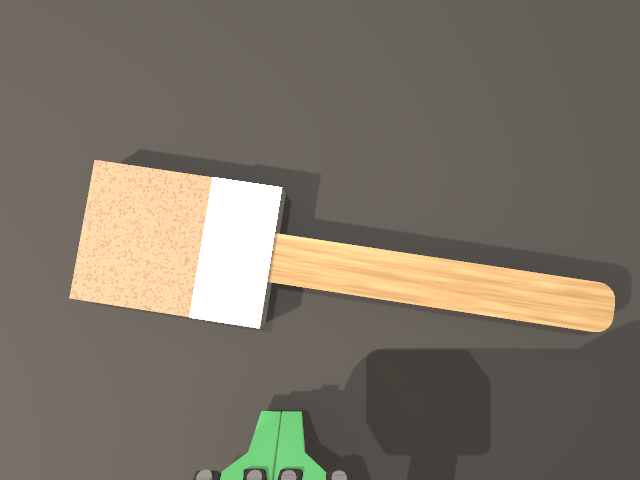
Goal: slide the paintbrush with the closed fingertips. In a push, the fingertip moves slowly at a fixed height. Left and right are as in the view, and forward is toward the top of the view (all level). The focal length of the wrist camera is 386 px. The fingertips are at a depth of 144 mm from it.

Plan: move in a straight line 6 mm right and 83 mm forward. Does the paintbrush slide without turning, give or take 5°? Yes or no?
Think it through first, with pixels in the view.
The push goes from [282, 428] to [300, 207].
In the view, it goes mostly up.
The center of mass is at [282, 258].
The push's line passes right of the center of mass.
Pushing up, right of the center of mass, turns it counterclockwise.
Answer: No
